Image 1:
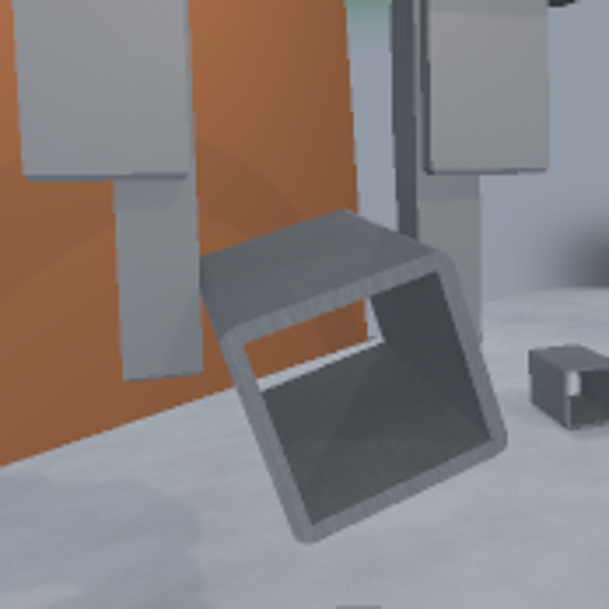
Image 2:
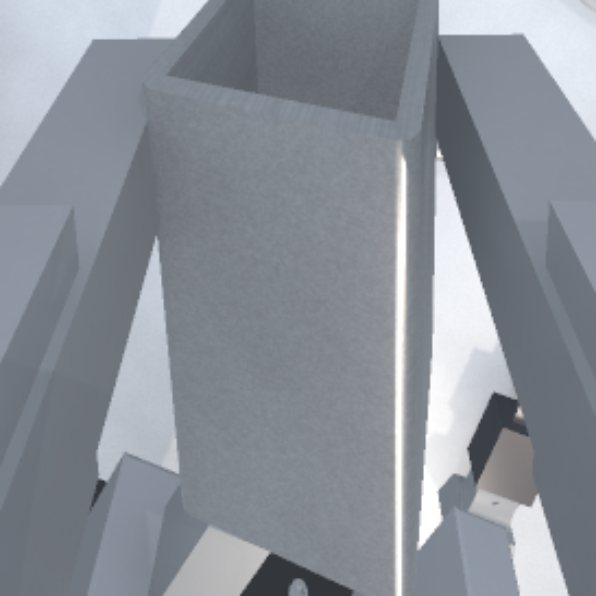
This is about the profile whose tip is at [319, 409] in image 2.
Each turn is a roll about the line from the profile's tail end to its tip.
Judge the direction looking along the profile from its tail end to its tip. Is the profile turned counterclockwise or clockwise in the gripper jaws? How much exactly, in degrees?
Clockwise, 17°
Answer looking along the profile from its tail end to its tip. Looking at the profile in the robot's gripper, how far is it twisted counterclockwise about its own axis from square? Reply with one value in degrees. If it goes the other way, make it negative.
-17
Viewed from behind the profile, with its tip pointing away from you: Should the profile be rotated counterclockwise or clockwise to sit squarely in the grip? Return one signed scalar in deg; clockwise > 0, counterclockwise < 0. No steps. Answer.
-17
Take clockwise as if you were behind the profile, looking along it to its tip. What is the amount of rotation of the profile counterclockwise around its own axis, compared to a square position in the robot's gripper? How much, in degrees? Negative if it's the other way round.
-17
